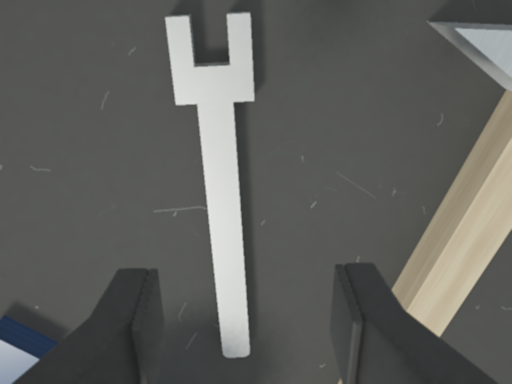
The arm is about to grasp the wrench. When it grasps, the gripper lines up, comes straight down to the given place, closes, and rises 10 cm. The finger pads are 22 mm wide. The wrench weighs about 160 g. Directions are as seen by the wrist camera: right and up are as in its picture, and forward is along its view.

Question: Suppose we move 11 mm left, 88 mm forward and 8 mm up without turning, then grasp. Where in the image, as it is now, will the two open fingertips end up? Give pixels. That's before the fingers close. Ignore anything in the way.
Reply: [177, 237] and [273, 235]

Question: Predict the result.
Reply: It's held firmly, and lifts cleanly.

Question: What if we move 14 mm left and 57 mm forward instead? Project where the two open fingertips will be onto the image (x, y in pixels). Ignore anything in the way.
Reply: [156, 265] and [269, 263]

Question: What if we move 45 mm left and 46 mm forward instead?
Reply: [63, 271] and [184, 268]

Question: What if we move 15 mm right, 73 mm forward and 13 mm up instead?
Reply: [234, 229] and [336, 226]
